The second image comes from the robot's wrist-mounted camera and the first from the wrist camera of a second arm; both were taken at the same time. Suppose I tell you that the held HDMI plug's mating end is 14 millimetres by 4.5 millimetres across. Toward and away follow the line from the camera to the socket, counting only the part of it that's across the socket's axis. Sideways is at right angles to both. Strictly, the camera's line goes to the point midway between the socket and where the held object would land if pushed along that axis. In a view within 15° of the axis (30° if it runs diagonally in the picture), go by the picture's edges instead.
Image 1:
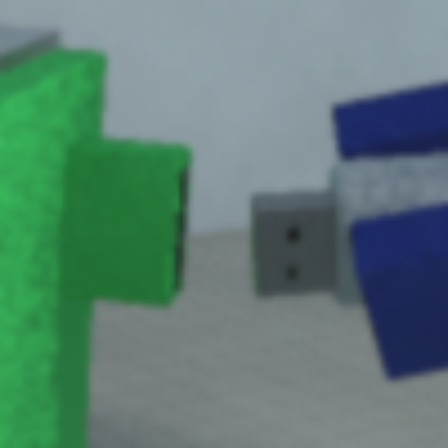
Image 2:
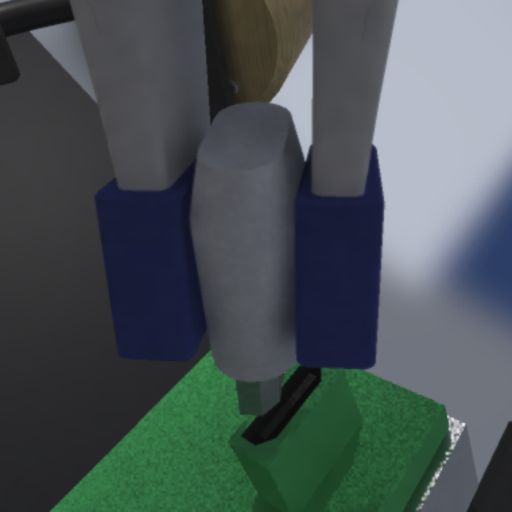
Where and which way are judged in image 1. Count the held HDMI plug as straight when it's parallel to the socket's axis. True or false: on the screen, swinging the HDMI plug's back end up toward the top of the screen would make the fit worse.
True
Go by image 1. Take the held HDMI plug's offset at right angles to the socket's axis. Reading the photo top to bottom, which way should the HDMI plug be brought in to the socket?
Toward the top
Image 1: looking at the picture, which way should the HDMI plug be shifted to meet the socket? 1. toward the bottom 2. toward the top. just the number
2
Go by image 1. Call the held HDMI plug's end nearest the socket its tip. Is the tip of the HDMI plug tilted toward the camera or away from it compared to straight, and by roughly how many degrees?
Toward the camera, 11°
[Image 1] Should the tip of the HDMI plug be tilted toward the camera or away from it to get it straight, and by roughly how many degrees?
Away from the camera, 11°
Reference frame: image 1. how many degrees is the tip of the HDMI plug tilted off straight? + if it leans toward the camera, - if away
+11°
